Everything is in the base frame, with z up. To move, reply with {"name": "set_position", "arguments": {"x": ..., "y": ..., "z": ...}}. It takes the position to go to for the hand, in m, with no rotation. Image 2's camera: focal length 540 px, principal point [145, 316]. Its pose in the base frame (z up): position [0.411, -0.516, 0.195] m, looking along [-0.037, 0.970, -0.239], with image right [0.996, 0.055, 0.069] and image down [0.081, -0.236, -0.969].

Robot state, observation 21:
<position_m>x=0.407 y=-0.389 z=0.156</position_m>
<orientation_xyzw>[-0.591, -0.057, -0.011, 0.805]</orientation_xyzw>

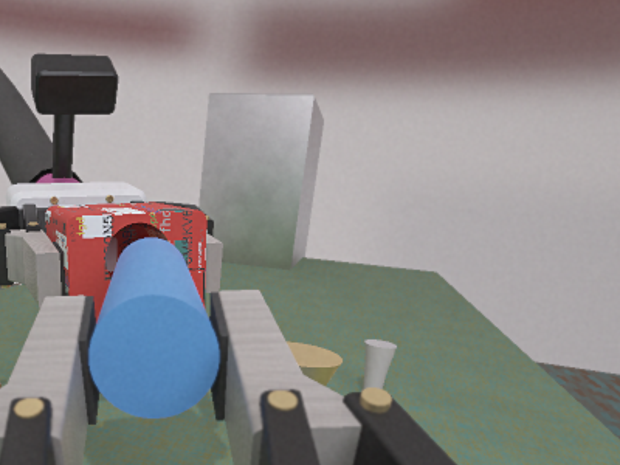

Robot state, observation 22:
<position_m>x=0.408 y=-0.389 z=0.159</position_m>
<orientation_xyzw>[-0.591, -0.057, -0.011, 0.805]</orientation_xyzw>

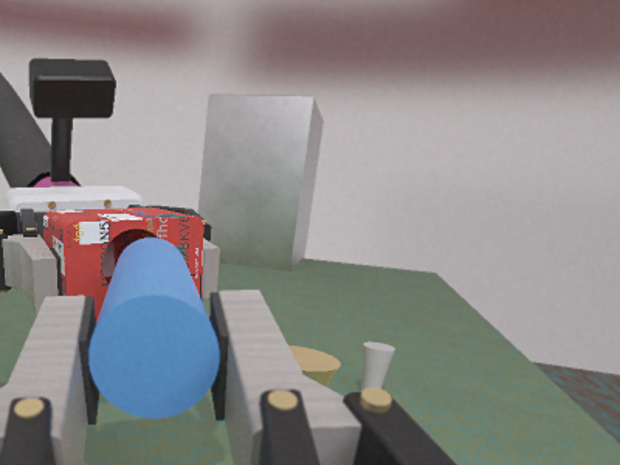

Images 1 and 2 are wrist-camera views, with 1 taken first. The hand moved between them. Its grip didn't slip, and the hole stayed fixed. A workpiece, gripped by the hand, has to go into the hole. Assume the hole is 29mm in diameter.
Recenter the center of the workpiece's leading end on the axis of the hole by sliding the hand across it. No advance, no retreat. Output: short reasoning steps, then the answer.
Now at x=0.408 y=-0.389 z=0.159
Move by x=0.001 y=0.000 z=0.000
x: 0.408 + 0.001 = 0.409
y: -0.389 + 0.000 = -0.389
z: 0.159 + 0.000 = 0.159
Answer: {"name": "set_position", "arguments": {"x": 0.409, "y": -0.389, "z": 0.159}}
